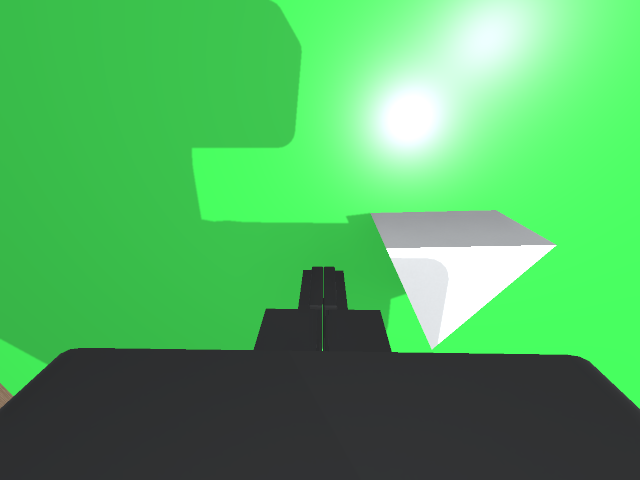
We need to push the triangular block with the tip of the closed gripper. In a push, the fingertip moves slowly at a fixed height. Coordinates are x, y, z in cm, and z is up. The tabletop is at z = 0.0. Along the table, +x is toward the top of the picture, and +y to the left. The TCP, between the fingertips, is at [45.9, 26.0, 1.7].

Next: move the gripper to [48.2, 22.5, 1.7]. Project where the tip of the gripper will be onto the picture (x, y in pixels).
[406, 241]

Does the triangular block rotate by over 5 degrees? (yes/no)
yes

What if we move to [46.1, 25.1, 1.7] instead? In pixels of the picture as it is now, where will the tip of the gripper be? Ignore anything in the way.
[344, 285]
